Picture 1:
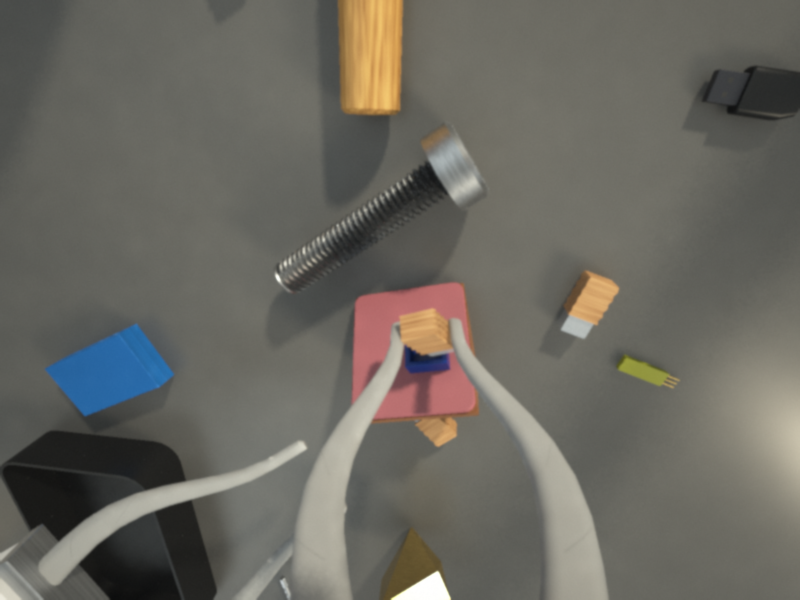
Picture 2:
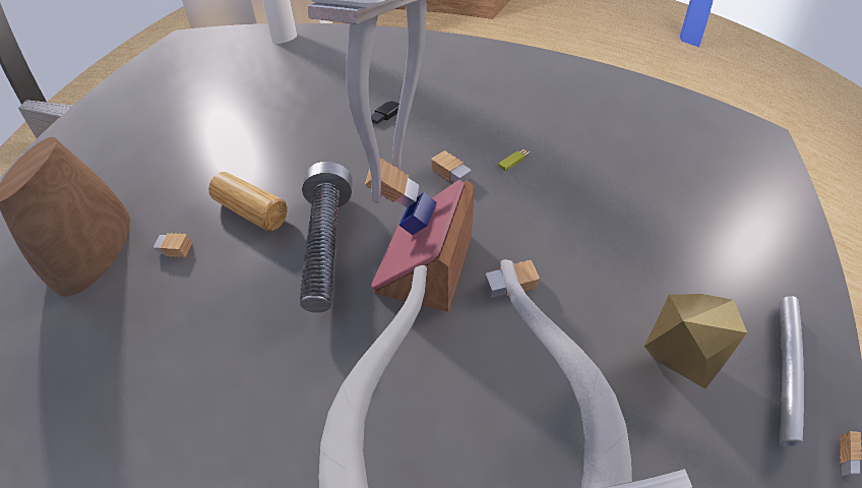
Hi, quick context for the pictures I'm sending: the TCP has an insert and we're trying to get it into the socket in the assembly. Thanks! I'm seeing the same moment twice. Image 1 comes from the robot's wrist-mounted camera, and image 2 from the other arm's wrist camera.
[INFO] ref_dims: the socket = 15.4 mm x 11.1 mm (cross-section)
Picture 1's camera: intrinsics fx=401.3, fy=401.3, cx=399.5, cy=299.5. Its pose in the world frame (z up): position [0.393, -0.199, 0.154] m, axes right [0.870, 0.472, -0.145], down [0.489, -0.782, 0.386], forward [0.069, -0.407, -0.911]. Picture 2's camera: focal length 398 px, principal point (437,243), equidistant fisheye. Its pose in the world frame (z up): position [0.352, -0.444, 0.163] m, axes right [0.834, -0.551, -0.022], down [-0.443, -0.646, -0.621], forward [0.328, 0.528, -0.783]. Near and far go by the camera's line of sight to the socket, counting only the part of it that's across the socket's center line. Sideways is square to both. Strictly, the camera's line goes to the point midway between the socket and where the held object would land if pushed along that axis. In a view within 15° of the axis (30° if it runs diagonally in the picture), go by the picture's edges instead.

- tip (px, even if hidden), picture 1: (443,344)
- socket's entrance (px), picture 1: (424,348)
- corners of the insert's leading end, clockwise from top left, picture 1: (430,338), (455,333), (457,351), (432,356)
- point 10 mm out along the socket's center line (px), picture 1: (420,341)
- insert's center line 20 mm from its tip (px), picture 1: (427,333)
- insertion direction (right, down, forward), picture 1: [0.25, 0.44, 0.86]
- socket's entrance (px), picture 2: (411,208)
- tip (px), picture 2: (413,196)
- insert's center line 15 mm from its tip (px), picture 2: (394,185)
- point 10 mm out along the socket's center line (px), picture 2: (398,198)
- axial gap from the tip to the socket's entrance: 1.7 mm
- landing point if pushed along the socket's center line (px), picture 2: (415,198)
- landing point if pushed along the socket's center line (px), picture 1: (444,345)

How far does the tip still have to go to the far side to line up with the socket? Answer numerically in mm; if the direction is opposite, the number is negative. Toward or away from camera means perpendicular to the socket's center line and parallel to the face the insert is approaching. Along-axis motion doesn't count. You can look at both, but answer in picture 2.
-6.7

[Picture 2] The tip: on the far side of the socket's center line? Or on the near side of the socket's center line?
far side

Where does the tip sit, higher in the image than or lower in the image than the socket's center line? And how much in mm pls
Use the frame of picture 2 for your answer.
6.8 mm higher

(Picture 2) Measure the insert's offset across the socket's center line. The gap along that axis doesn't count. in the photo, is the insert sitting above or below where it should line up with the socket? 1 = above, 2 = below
1

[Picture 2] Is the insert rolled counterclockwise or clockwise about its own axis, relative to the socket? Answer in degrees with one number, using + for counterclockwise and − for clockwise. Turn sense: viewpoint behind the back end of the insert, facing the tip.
1

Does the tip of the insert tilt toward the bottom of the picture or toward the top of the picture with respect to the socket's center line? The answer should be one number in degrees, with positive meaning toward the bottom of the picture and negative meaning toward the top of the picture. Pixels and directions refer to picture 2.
-6

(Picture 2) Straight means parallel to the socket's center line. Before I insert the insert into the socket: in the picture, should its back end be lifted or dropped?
Lifted

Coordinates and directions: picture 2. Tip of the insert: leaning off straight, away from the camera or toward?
Away

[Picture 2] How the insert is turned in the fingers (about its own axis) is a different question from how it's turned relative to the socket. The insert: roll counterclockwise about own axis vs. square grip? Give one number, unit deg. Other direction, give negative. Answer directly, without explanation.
1
